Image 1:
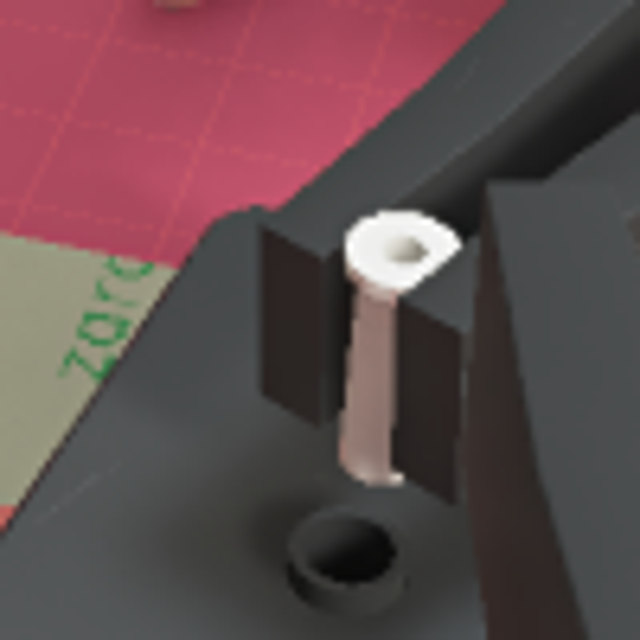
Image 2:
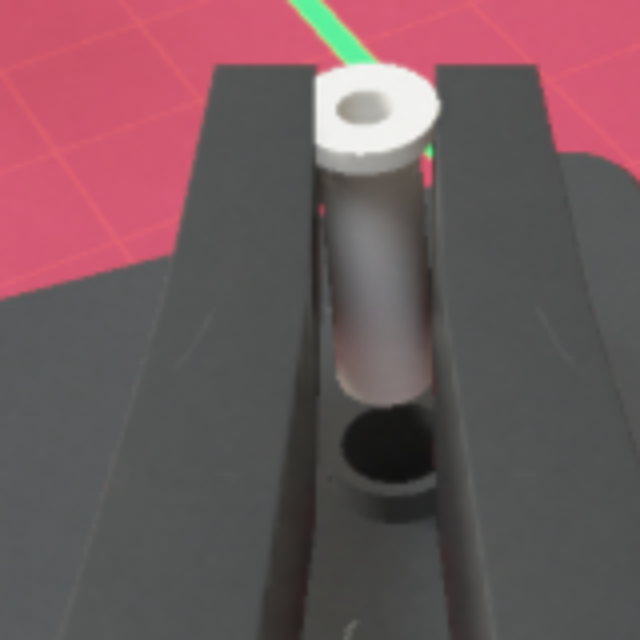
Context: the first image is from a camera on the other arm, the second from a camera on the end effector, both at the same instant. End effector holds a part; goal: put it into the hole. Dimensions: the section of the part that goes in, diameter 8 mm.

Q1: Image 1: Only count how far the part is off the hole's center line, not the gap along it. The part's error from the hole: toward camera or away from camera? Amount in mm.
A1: Away from camera, 2.3 mm.
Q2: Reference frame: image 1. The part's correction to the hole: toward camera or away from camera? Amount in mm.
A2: Toward camera, 2.3 mm.
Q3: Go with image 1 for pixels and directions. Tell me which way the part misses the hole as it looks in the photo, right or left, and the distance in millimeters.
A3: Right, 1.9 millimeters
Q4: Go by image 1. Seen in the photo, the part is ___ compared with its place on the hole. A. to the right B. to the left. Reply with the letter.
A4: A
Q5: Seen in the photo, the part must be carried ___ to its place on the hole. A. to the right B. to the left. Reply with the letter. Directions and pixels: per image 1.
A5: B
